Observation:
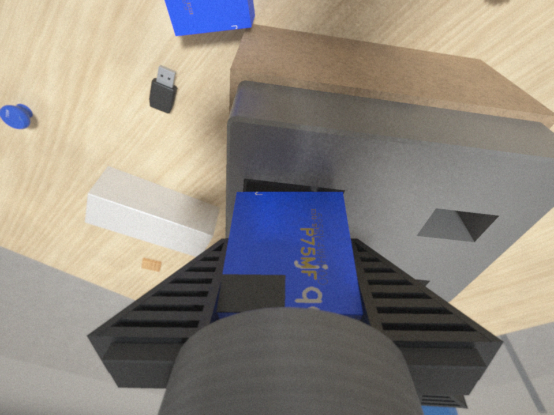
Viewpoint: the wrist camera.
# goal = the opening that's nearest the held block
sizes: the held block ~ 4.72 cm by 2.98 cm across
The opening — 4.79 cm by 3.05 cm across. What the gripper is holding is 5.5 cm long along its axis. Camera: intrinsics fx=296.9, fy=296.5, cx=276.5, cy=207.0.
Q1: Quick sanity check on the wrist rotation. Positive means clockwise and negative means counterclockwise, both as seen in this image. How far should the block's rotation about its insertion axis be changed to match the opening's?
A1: 9°
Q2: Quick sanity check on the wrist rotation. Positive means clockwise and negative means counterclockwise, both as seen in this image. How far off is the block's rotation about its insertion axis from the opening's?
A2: -9°
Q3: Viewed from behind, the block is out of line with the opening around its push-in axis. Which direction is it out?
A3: Counterclockwise
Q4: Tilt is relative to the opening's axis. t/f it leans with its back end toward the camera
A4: false
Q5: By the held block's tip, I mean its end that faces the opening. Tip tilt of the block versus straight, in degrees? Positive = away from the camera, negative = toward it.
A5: -4°
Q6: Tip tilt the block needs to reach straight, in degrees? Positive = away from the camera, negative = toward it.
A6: +4°
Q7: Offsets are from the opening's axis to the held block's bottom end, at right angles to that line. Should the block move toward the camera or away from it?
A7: away
